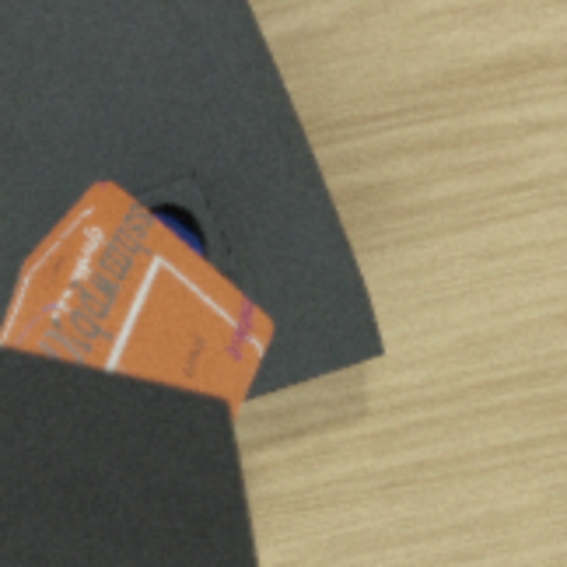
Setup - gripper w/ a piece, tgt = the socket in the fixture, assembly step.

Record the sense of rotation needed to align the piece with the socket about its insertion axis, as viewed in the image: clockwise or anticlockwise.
clockwise

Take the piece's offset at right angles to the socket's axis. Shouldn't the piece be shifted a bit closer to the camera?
No

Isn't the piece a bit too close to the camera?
Yes

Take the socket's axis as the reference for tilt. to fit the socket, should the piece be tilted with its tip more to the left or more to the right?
left

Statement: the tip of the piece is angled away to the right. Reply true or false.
true

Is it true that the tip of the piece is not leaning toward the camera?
Yes

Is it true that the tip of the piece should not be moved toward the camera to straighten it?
No
